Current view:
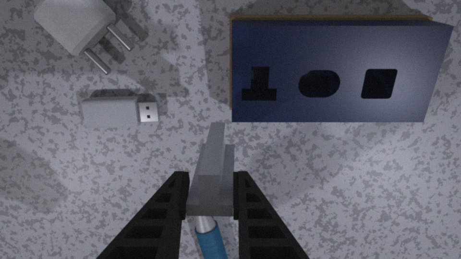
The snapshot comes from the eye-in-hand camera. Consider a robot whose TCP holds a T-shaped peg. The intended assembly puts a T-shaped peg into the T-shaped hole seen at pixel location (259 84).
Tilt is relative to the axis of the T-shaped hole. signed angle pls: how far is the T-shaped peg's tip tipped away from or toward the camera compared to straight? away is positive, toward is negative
+7°

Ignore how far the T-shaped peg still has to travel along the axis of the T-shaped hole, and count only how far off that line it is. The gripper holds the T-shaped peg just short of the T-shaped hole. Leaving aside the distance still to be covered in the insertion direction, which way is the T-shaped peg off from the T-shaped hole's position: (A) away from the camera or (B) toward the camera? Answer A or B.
A

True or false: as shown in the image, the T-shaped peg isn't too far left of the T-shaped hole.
False
